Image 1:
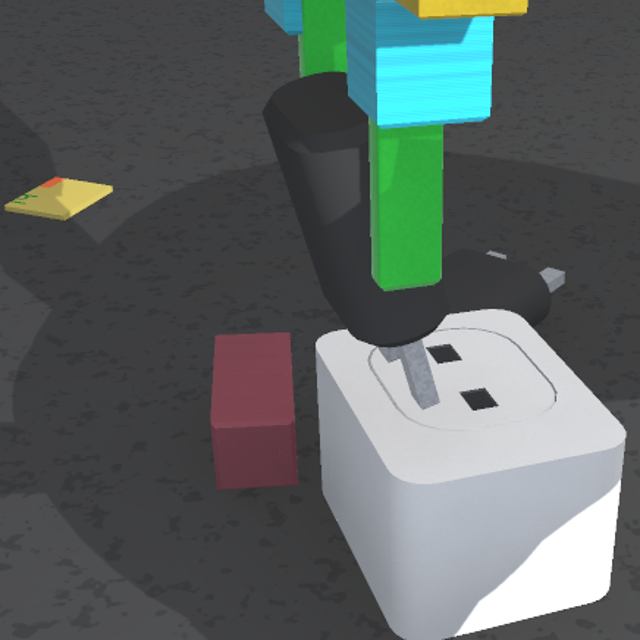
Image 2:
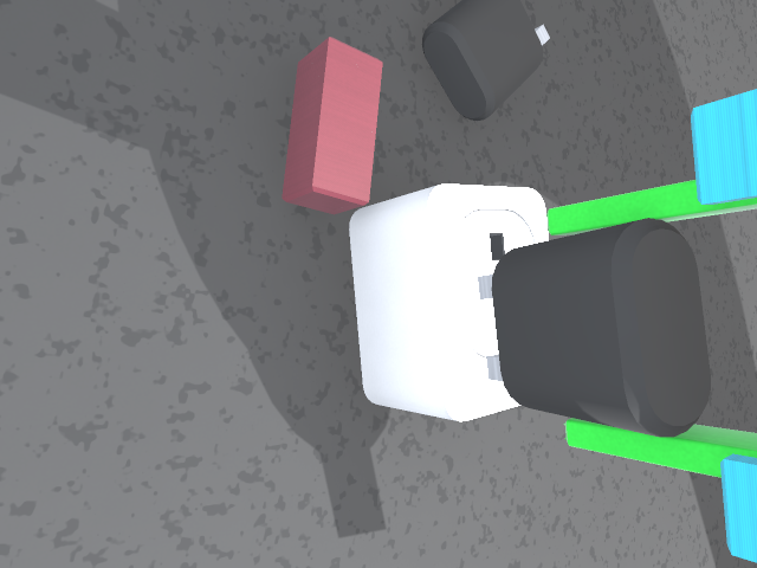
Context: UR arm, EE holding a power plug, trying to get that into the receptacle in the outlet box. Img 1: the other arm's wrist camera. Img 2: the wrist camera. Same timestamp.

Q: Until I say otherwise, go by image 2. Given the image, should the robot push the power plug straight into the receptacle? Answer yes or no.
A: No. Tilt the power plug's tail end 15° away from the viewer, pivoting on its leading end. Shift the power plug 13 mm toward the top of the picture and 15 mm away from the viewer. Then slide it straight in.
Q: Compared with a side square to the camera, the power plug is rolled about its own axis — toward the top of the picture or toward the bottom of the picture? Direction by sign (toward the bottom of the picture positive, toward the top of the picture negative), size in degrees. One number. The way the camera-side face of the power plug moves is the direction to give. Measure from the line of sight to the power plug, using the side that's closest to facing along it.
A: 6
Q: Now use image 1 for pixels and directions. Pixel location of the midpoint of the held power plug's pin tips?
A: (408, 376)
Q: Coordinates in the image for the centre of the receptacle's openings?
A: (460, 375)
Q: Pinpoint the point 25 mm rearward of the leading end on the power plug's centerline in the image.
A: (377, 271)
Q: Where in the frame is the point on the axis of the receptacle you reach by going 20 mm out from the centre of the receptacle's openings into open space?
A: (462, 294)
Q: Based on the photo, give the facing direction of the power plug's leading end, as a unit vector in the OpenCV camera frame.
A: [0.19, 0.79, 0.58]
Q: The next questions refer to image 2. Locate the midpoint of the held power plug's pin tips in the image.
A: (488, 327)
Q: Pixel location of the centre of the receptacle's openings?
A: (500, 282)
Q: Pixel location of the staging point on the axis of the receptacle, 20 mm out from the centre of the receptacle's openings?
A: (555, 278)
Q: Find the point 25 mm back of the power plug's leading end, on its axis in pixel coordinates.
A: (545, 326)
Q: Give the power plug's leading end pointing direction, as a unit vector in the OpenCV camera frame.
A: [-0.35, 0.06, 0.93]
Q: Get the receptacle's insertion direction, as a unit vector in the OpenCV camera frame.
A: [-0.58, 0.05, 0.81]
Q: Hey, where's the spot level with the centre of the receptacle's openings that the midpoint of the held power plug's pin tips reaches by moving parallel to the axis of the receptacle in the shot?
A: (465, 326)
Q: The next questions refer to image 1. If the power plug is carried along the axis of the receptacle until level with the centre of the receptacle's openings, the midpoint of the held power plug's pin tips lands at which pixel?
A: (408, 413)
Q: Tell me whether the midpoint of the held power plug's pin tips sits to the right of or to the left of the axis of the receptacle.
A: left
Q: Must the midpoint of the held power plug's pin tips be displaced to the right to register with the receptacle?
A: yes
